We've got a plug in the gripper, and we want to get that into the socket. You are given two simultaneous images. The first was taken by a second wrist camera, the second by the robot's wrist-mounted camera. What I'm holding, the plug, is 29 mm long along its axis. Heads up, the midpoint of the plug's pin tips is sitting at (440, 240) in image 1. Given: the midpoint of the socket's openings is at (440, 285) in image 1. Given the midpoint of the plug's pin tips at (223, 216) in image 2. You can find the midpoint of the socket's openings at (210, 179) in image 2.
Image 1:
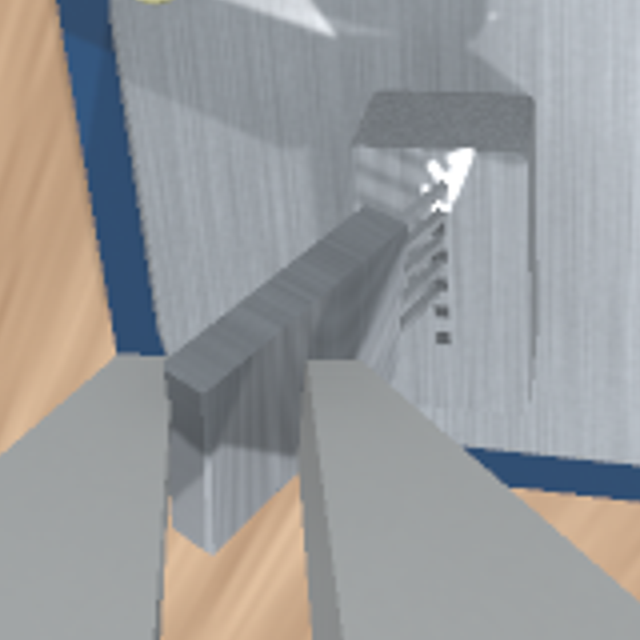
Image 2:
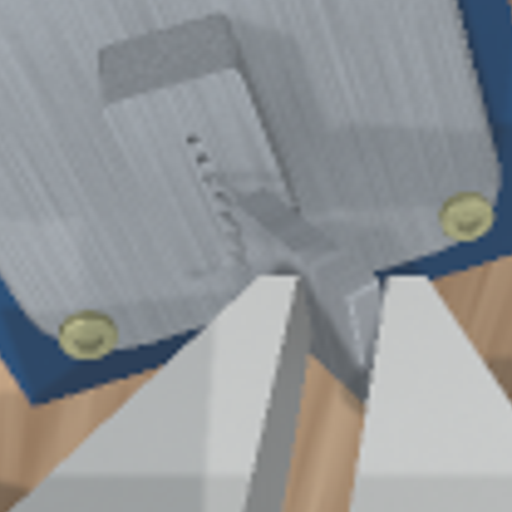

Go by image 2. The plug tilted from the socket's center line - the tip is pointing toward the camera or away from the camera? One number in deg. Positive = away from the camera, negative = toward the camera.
6
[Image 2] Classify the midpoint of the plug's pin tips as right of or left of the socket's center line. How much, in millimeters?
Right, 0.6 mm
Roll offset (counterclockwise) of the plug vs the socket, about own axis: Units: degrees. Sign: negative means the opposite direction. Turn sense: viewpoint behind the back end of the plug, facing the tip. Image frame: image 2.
-8
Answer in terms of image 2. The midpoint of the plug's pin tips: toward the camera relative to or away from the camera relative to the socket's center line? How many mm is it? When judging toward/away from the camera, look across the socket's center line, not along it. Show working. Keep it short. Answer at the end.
Image 2: tip at (223, 216), socket at (210, 179)
Image 1: tip at (440, 240), socket at (440, 285)
Let g be the gap along the axis, d the offset away from image 2's camera, and s the offset to the right in image 2
s ≈ 0.6 mm
In image 2 it looks 4.0 mm out along the axis: 0.6 g + 0.8 d = 4.0
In image 1 it looks -3.2 mm out along the axis: 0.56 g - 0.83 d + 0.02 s = -3.2
Solving: g = 0.8 mm, d = 4.4 mm
Answer: Away, 4.4 mm
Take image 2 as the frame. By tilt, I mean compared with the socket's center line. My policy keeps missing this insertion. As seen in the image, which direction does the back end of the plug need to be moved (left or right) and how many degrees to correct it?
Left, 24 degrees
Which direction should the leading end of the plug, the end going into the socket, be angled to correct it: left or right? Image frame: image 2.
right
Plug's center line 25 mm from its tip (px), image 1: (225, 429)
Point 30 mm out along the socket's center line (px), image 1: (371, 584)
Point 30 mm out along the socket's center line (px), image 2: (245, 382)
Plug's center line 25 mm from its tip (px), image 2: (355, 328)
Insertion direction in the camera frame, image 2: [-0.29, -0.66, 0.69]
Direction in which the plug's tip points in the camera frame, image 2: [-0.65, -0.46, 0.60]
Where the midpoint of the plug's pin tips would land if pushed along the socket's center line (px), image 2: (222, 212)
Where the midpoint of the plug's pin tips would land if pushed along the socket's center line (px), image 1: (441, 235)
